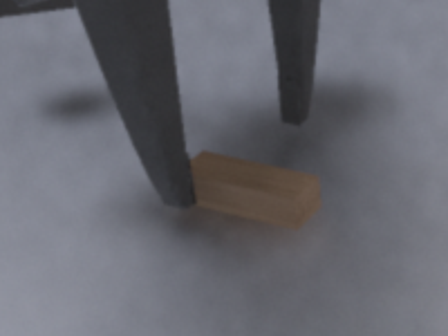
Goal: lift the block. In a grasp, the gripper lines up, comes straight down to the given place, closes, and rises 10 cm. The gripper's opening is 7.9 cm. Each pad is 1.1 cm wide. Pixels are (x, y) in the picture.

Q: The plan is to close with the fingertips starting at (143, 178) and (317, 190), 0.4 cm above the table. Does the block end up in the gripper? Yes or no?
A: No
